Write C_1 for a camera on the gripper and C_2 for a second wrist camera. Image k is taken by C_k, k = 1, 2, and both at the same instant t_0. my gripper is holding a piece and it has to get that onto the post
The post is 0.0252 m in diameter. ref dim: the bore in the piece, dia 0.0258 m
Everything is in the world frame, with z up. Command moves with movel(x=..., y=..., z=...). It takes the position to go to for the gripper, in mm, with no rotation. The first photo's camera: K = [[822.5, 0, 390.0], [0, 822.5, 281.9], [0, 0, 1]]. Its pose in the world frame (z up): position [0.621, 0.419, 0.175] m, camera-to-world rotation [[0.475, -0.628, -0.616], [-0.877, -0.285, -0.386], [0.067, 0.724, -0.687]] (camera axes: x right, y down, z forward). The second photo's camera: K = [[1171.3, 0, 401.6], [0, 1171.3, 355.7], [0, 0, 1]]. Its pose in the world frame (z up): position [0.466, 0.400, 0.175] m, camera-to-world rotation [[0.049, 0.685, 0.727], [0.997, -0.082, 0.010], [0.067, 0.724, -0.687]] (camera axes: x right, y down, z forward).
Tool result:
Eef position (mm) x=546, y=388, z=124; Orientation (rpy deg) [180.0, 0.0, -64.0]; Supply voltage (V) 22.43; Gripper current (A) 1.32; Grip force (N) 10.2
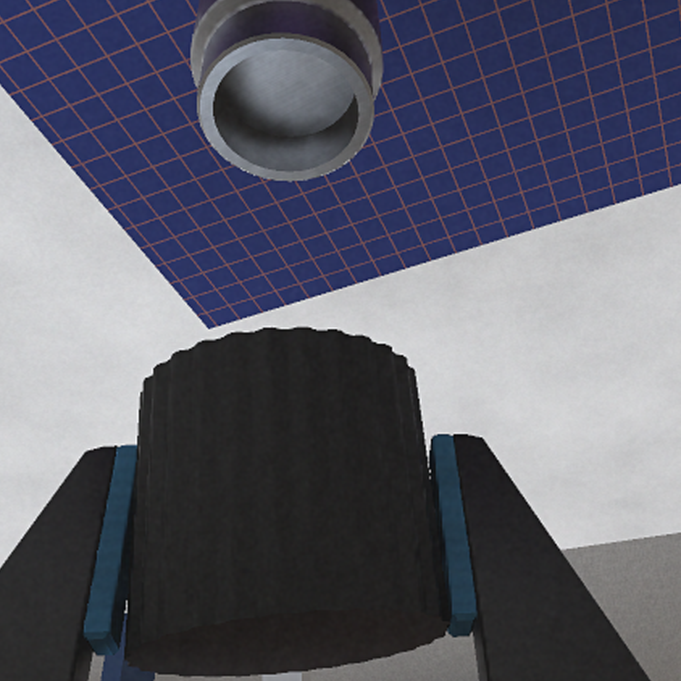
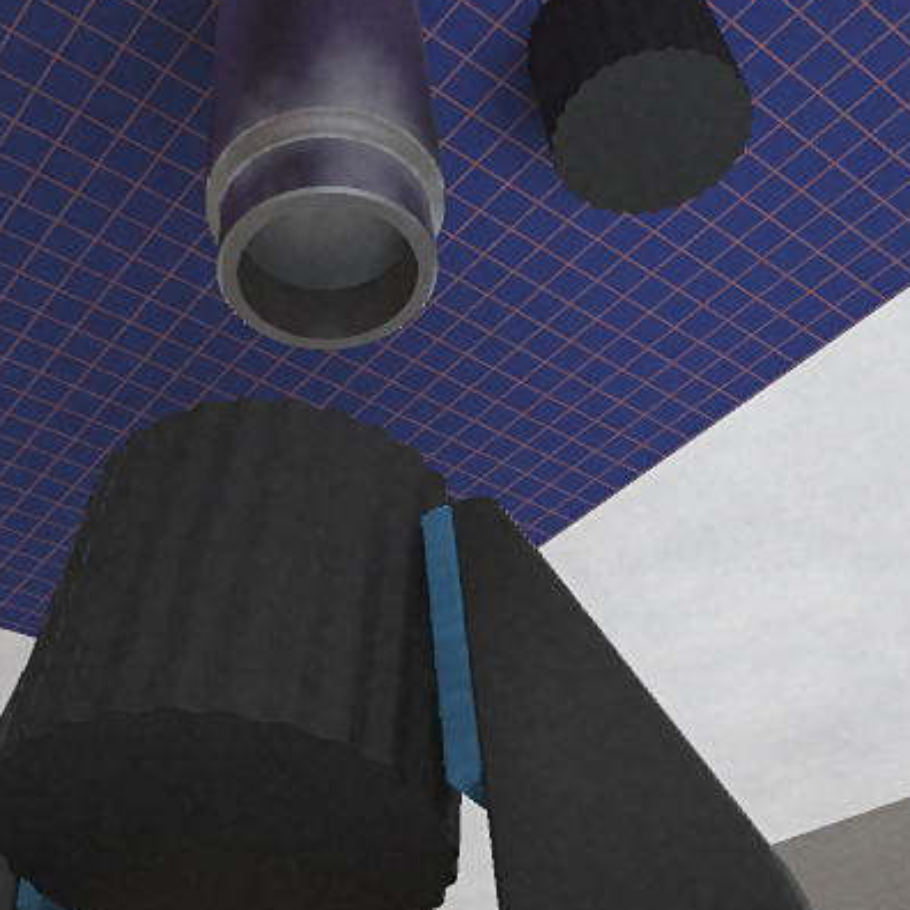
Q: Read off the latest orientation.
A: [180.0, 0.0, -64.0]

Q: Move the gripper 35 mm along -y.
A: movel(x=546, y=353, z=124)

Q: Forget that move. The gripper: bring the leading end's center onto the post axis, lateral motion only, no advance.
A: movel(x=555, y=392, z=124)
